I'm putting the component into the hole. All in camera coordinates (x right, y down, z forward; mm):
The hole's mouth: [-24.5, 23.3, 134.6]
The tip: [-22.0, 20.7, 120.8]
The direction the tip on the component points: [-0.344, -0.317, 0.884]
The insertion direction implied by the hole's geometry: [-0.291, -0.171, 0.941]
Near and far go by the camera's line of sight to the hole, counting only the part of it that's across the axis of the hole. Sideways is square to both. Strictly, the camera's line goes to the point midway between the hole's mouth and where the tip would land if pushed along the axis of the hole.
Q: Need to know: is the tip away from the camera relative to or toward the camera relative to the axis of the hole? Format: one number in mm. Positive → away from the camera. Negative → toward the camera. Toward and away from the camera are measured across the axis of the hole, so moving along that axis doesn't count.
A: -5.2

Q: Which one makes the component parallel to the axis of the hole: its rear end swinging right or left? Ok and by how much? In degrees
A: 1° left

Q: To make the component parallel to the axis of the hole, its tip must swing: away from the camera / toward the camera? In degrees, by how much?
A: 10° away
